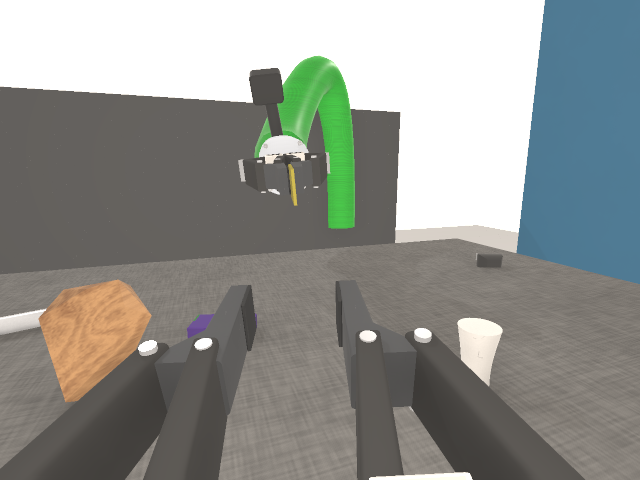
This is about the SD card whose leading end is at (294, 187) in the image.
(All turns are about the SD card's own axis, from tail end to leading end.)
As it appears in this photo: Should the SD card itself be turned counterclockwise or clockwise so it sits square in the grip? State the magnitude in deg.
0 degrees
